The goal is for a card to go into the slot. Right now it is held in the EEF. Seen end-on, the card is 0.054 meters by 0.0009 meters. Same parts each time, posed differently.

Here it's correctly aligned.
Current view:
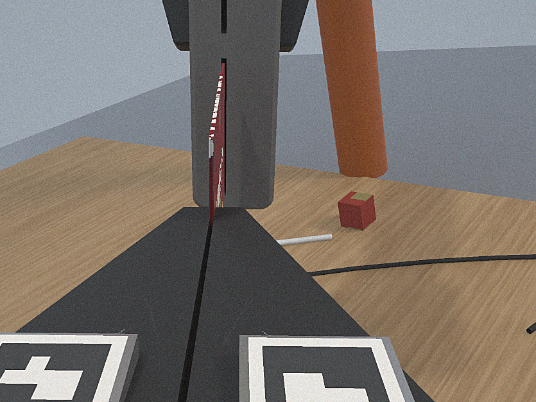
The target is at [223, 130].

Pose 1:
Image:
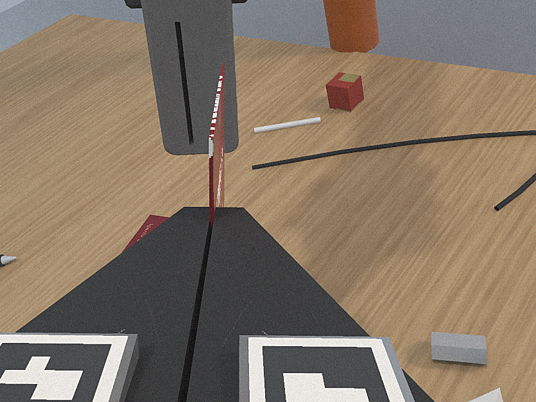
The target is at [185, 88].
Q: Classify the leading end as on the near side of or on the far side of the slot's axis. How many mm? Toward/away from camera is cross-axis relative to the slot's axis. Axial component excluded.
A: 5 mm to the far side
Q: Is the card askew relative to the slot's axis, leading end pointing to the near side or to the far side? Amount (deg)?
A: 15° to the far side
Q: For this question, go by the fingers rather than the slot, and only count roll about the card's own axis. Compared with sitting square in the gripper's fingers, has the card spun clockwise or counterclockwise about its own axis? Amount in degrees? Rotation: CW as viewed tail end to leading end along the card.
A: 0°
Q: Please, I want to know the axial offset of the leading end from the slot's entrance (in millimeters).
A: 25

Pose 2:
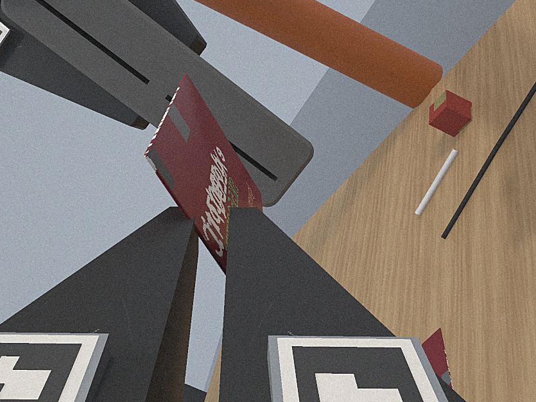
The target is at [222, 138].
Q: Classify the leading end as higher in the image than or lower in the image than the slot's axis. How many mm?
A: 2 mm higher
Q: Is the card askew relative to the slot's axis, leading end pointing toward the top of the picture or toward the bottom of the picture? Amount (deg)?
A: 12° up
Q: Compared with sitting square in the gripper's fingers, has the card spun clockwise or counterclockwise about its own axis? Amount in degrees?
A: 31° counterclockwise
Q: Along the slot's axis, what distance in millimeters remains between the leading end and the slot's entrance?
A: Unclear when looking along the axis: roughly 10 to 32 mm. A look from the side would settle it.

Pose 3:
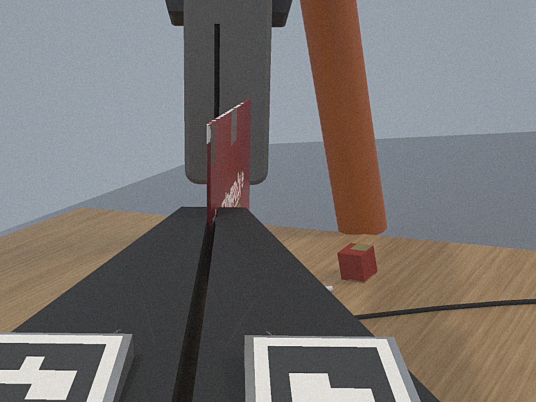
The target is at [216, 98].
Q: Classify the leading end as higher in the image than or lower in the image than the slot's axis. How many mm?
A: 27 mm lower
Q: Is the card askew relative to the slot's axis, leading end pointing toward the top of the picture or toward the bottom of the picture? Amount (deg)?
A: 0°
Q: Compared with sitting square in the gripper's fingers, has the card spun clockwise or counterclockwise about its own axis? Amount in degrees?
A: 0°
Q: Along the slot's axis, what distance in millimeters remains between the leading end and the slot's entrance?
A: Unclear when looking along the axis: roughly 4 to 25 mm. A look from the side would settle it.

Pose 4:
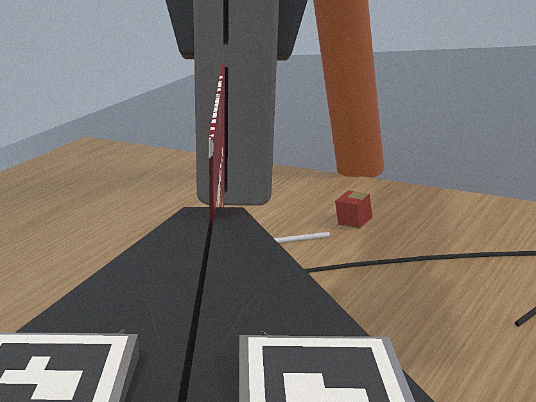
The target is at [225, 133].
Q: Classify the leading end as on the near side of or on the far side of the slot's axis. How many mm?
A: 6 mm to the near side
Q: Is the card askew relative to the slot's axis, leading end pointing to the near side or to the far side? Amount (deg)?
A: 0°
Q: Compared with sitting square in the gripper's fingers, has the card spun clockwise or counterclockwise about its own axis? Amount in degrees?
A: 0°
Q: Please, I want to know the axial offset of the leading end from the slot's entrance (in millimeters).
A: 24

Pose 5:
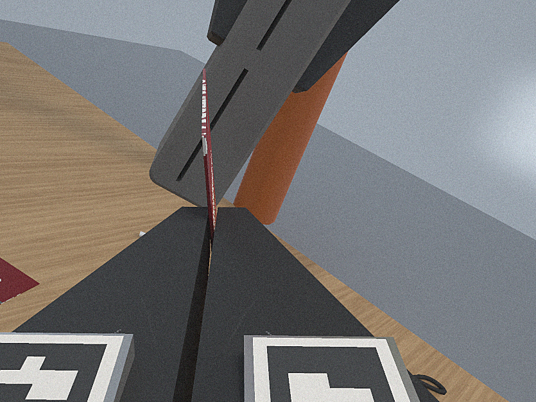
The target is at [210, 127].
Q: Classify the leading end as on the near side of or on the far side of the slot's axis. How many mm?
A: 0 mm
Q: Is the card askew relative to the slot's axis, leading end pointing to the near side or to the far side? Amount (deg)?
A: 1° to the far side
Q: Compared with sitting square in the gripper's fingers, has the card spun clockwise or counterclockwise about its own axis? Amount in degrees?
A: 4° counterclockwise
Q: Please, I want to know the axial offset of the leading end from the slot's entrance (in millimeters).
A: 19

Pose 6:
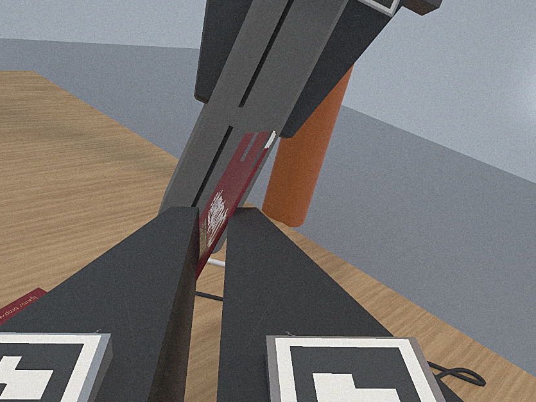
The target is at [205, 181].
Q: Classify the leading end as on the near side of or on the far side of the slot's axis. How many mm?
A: 7 mm to the near side
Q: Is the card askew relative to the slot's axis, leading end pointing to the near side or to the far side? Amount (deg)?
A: 18° to the far side
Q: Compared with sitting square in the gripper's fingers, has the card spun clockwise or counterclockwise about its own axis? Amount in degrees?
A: 28° clockwise
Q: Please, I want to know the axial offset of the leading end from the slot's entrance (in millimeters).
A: 30

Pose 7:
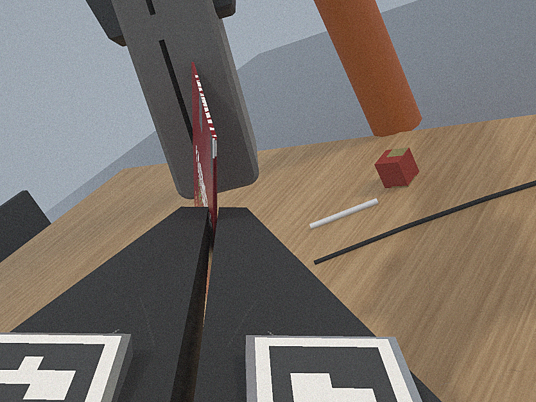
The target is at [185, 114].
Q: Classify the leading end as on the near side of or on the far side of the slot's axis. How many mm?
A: 7 mm to the far side
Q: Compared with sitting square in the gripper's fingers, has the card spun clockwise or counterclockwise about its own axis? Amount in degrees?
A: 0°
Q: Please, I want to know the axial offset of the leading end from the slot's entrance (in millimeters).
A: 0
